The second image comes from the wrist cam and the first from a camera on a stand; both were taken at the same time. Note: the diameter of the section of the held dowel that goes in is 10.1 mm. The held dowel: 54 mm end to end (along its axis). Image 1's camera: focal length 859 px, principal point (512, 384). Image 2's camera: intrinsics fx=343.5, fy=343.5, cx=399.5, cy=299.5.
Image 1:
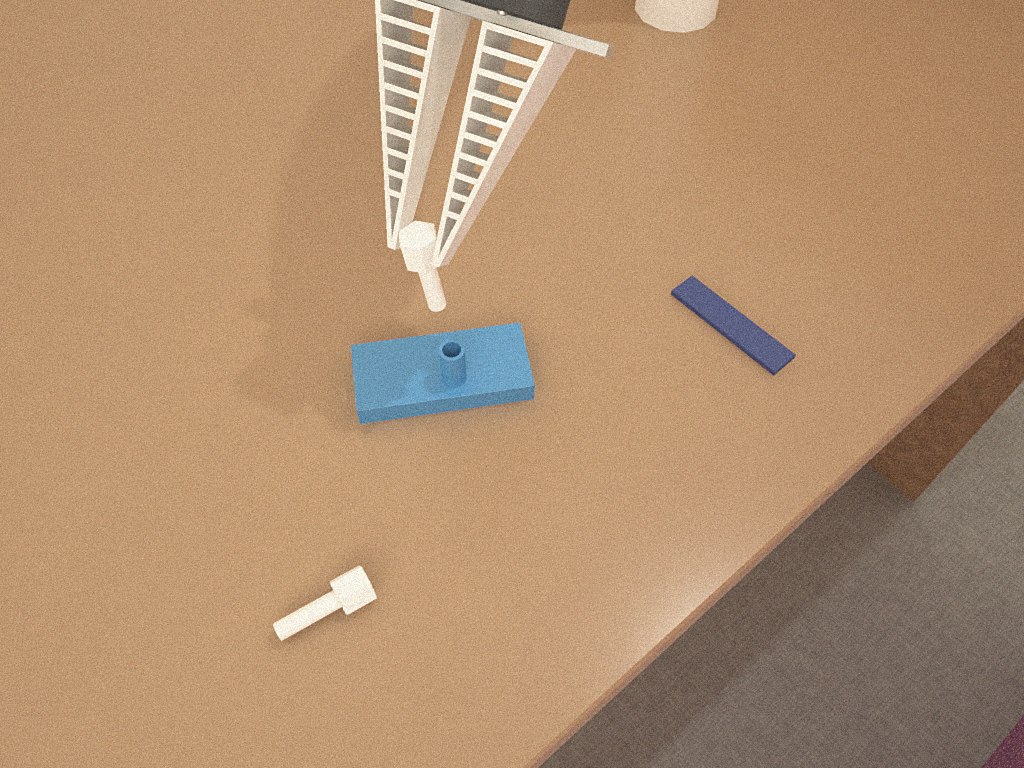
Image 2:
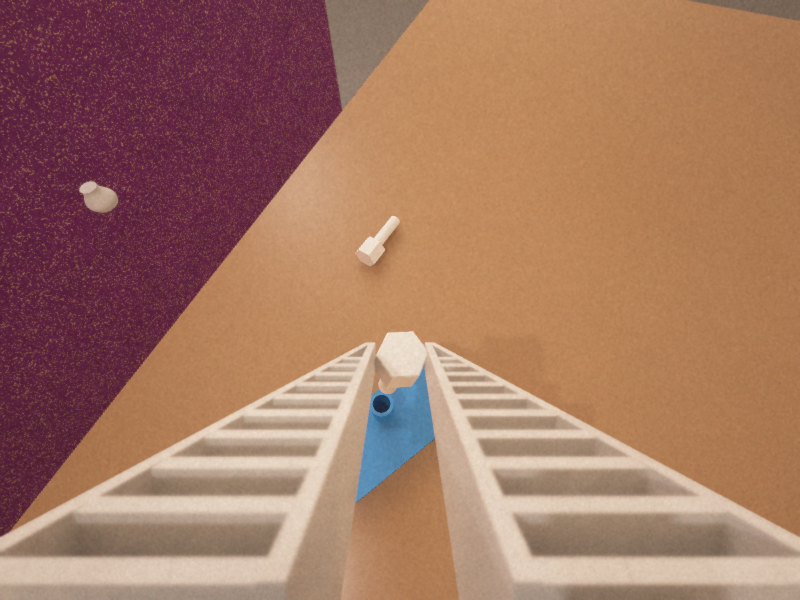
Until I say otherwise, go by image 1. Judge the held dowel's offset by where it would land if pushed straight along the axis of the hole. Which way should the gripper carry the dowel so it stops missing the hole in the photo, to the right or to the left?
It should carry it to the right.

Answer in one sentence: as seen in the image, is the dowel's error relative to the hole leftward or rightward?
Its error is leftward.

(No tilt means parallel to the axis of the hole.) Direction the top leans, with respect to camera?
Away from the camera.

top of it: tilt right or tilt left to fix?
right

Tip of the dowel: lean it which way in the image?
Left

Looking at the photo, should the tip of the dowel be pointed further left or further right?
It should be pointed further left.
